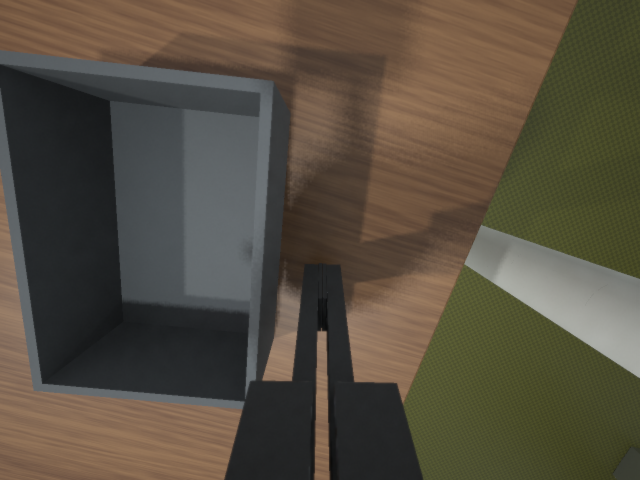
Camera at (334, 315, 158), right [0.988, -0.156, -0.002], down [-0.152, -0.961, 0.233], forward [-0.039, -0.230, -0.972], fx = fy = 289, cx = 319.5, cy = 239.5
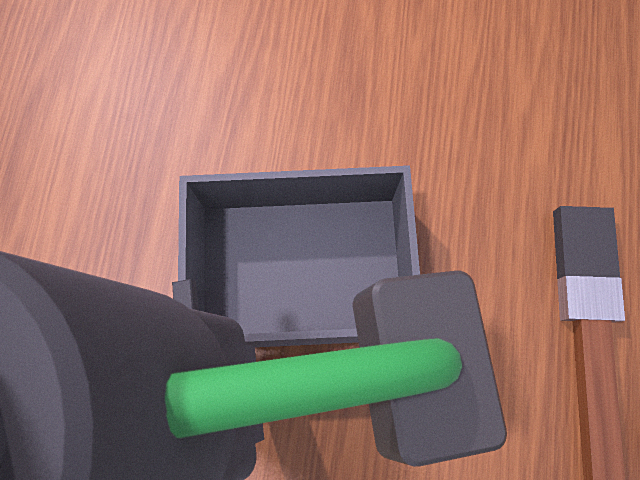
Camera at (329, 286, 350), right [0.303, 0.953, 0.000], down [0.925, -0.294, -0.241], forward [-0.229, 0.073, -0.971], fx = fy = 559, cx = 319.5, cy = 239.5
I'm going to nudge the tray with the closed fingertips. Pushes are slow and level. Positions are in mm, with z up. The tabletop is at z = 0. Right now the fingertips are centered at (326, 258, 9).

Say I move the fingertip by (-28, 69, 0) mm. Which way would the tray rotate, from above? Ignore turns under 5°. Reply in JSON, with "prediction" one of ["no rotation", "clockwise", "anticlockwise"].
{"prediction": "anticlockwise"}

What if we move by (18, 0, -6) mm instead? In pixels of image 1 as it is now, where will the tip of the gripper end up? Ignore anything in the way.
(353, 269)

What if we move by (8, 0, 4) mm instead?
(336, 278)
